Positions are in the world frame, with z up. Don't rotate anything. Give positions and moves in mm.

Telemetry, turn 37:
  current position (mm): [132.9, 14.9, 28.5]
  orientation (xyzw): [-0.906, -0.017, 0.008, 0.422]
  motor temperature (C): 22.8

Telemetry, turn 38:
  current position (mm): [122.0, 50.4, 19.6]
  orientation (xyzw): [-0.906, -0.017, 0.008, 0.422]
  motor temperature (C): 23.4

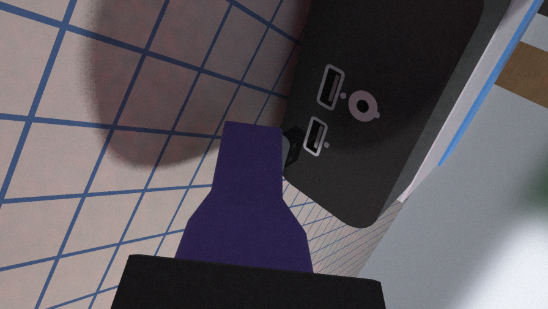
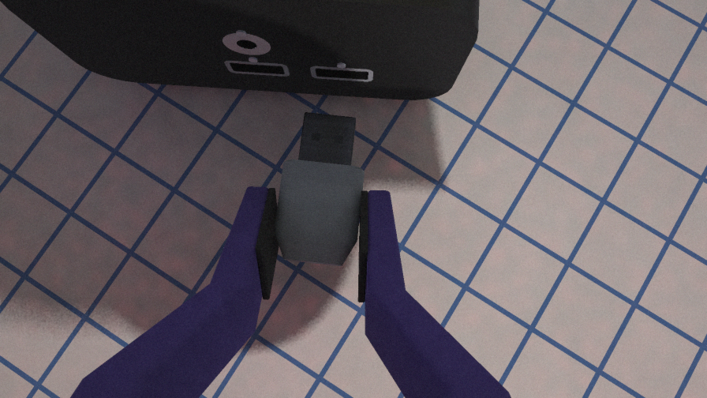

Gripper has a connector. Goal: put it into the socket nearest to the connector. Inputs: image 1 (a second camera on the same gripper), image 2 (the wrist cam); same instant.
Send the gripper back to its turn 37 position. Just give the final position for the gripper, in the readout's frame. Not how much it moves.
[132.9, 14.9, 28.5]
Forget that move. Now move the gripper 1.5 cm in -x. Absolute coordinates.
[107.0, 50.4, 19.6]
